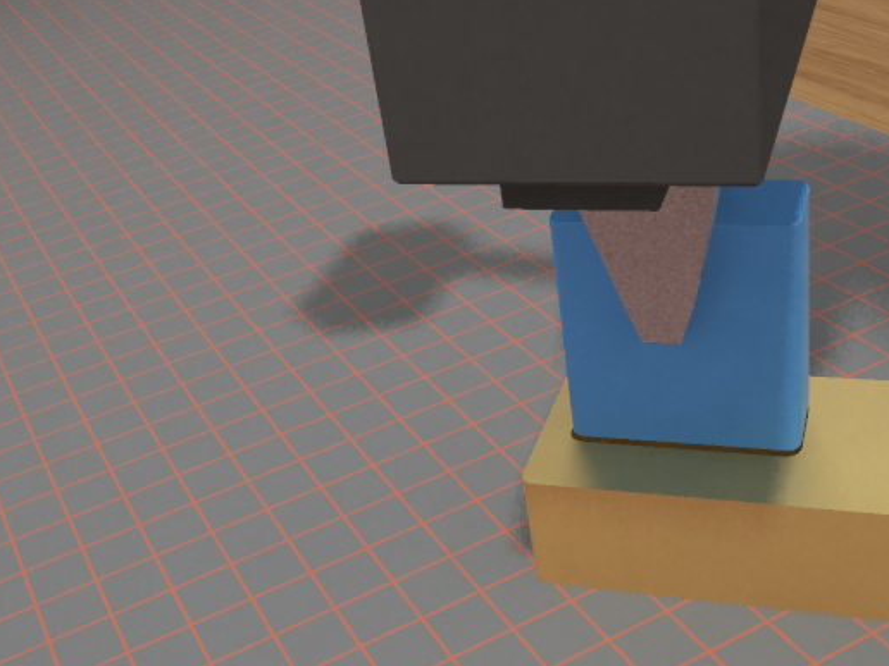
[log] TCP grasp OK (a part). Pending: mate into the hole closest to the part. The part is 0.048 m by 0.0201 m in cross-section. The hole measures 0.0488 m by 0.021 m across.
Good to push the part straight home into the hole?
Yes. It's lined up and straight, so guide it straight in.
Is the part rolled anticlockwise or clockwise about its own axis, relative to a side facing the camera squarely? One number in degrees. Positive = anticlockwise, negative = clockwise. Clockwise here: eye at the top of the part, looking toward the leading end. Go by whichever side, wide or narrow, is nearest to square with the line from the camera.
-12
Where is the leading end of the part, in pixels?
[690, 416]
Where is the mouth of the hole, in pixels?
[689, 420]
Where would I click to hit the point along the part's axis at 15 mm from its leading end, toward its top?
[686, 357]
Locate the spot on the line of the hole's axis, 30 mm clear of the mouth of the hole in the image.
[682, 299]
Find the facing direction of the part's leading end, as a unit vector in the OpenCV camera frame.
[0.14, 0.84, 0.53]
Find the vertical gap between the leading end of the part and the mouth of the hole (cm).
0.10
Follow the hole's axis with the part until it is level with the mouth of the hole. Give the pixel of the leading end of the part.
[690, 420]
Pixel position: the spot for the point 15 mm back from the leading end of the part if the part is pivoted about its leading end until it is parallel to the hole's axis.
[686, 357]
